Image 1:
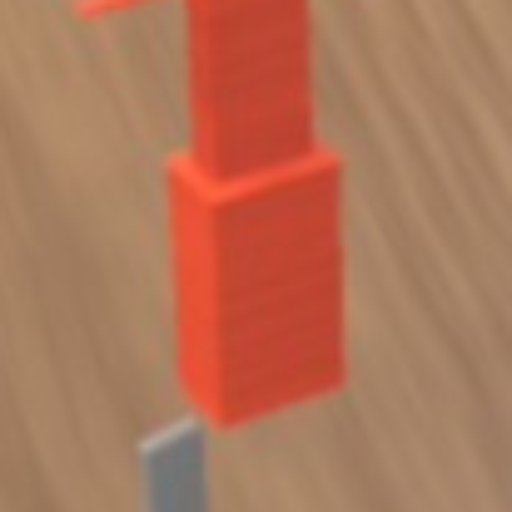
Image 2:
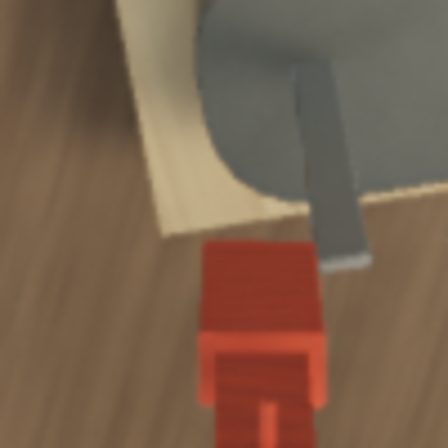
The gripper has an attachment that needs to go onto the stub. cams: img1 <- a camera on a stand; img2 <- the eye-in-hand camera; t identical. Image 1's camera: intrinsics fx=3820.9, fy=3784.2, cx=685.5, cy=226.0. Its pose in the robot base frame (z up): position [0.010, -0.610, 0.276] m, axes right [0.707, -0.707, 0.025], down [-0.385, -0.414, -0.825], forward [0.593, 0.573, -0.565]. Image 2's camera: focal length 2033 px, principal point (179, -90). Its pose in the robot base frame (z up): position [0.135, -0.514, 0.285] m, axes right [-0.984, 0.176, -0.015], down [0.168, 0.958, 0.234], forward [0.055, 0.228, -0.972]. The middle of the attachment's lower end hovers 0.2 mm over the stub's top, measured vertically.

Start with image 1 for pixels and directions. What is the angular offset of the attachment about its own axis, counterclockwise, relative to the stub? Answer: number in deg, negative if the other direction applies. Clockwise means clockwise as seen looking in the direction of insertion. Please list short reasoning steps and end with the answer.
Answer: Across its leading end, its midline runs from (197, 410) to (324, 364)
Matched to the stub, that would run from (205, 416) to (317, 358)
So it's rolled about 10° clockwise
So: -10

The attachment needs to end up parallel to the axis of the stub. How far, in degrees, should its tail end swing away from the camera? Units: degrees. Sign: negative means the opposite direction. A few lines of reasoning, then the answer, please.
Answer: Leading end at (261, 387)
20 mm back along its center line: (252, 150)
If it were straight, that would be at (250, 151)
The difference has a component of 1.0 px farther from the camera
At about 8.06 px/mm, that's 1.0 / 8.06 = 0.1 mm
Its tail end leans asin(0.1 / 20) = 0° that way
So: 0

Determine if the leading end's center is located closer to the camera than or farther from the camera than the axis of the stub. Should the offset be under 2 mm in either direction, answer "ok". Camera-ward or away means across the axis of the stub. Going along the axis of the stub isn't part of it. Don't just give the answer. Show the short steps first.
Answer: Image 1: leading end at (261, 387), stub at (170, 430)
Image 2: leading end at (258, 272), stub at (343, 265)
Let g be the gap along the axis, d the offset away from image 1's camera, and s the offset to the right in image 1
s ≈ 6.5 mm
In image 1 it looks 2.6 mm out along the axis: 0.79 g + 0.61 d - 0.01 s = 2.6
In image 2 it looks -7.7 mm across the axis (right is positive): -0.6 d - 0.8 s = -7.7
Solving: g = 0.2 mm, d = 4.2 mm
So: farther

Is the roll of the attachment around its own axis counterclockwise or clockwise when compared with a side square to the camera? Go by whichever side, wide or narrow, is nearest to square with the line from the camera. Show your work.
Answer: Across its leading end, its midline runs from (197, 410) to (324, 364)
Square to the camera, that would run from (188, 390) to (334, 384)
So it's rolled about 28° counterclockwise
So: counterclockwise
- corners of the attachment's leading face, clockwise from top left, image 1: (175, 387), (302, 342), (347, 387), (220, 433)
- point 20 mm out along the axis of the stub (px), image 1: (154, 193)
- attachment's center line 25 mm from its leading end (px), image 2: (262, 403)
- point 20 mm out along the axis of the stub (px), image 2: (359, 365)
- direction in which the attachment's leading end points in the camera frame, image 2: [0.02, -0.24, 0.97]
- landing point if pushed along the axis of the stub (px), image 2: (258, 271)
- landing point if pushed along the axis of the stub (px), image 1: (261, 389)

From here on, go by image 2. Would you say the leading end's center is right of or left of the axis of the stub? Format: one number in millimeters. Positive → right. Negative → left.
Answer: -7.7

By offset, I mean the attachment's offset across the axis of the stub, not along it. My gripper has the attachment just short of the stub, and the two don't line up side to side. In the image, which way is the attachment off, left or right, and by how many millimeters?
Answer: Left, 7.7 mm
